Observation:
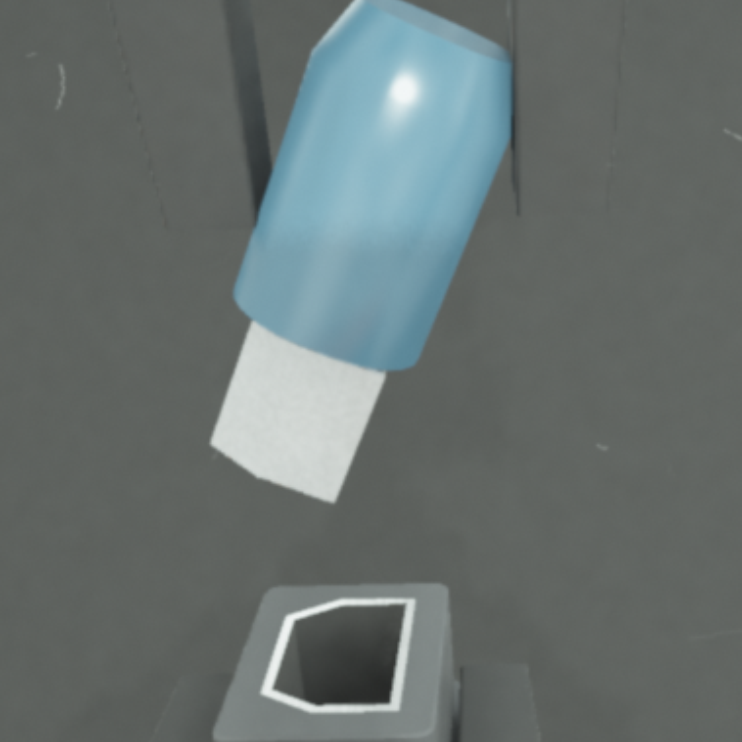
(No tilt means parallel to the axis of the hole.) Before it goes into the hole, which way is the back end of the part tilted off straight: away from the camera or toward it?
The back end is tilted 6° toward the camera.
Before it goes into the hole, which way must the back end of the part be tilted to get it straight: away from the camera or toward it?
The back end must be tilted 6° away from the camera.
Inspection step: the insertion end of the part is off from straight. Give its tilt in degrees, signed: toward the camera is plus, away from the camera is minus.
-6°
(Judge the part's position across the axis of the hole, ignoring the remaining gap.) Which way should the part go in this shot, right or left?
It should go right.
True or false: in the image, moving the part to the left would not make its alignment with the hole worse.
False
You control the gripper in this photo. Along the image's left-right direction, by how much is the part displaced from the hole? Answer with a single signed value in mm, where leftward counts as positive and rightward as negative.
+3.4 mm
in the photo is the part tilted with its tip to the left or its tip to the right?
left
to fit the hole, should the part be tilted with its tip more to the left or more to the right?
right
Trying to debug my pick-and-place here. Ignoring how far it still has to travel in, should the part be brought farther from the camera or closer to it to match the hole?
Closer
